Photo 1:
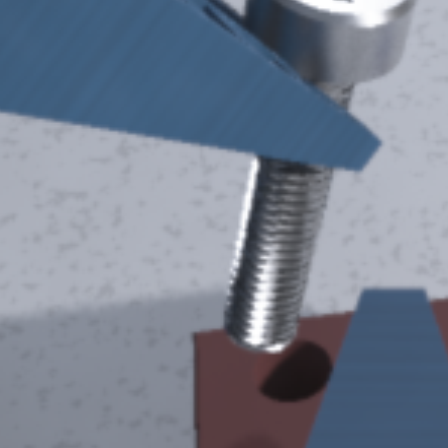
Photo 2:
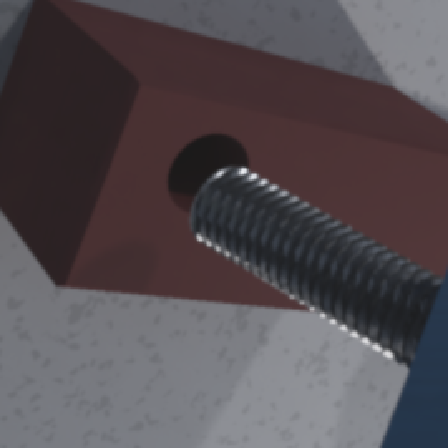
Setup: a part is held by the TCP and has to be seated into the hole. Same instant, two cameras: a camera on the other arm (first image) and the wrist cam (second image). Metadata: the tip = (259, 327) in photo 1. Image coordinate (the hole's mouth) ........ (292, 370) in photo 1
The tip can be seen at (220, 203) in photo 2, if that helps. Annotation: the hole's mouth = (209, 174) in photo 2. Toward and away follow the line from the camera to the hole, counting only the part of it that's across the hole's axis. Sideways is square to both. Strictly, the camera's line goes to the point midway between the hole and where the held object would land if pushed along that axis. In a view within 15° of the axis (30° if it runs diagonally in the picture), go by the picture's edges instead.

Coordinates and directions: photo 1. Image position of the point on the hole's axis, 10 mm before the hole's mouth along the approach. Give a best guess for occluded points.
(284, 329)
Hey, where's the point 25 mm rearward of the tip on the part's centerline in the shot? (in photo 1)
(285, 207)
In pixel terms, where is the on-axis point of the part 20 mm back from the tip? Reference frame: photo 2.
(326, 265)
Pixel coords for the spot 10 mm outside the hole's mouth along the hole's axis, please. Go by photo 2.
(239, 203)
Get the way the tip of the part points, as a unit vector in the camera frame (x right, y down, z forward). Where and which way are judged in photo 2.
[-0.79, -0.37, 0.49]
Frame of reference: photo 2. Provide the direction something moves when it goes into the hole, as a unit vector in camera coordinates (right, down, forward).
[-0.59, -0.38, 0.71]
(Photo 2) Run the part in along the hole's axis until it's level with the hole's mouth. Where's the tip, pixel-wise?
(186, 170)
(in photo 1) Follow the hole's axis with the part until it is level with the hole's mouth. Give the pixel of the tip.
(269, 374)
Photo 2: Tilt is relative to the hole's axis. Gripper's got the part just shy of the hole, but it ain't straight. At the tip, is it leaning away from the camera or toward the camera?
Toward
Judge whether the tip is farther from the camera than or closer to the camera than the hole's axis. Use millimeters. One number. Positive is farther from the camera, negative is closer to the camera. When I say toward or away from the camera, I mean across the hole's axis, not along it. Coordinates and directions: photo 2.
-3.4
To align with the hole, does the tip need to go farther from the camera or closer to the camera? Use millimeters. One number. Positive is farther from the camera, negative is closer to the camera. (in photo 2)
3.4
